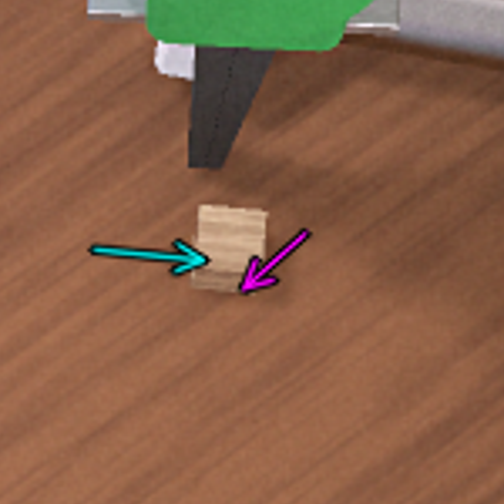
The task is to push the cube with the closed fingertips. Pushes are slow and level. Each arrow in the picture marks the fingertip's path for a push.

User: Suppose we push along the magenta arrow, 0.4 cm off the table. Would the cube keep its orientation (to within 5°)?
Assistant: No
